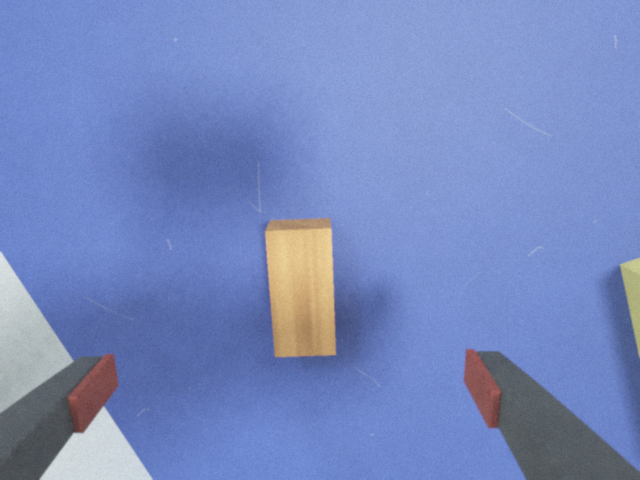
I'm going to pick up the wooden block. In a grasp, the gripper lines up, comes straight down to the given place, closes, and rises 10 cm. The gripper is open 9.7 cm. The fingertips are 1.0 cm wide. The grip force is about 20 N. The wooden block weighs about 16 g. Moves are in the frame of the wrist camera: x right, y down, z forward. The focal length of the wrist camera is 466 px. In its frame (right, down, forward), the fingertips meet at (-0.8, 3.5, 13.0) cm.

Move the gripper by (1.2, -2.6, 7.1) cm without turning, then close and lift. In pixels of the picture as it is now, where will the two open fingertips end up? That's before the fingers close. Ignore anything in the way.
(215, 264) and (440, 260)

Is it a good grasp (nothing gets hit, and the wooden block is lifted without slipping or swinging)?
Yes.

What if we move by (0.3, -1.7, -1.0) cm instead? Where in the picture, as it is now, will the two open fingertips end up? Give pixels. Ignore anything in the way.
(112, 313) and (487, 308)

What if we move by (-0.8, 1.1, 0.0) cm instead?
(87, 407) and (434, 403)
